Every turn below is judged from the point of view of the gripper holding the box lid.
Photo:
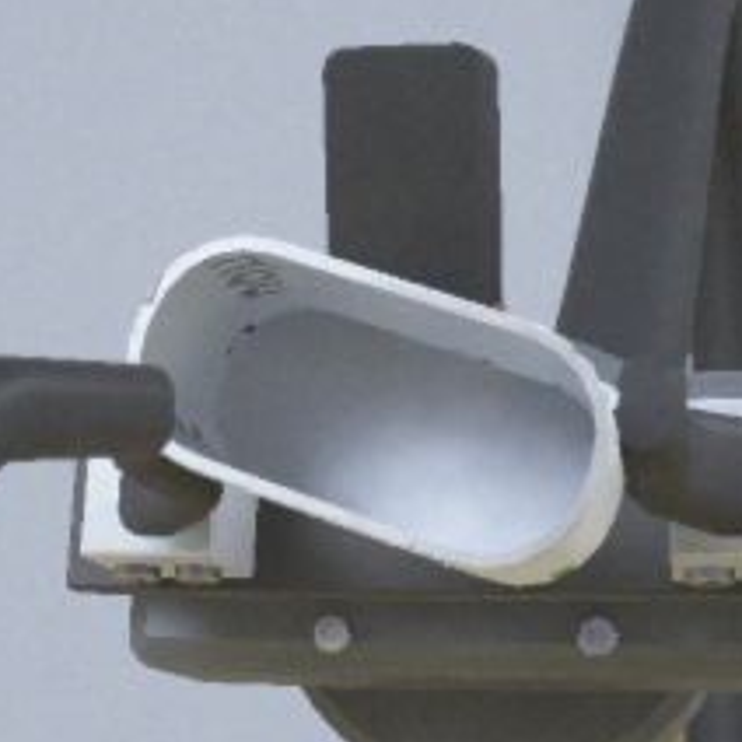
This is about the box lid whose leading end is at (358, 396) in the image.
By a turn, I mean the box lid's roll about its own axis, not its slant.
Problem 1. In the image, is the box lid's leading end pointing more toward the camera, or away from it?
toward
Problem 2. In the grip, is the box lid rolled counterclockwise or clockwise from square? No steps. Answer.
counterclockwise
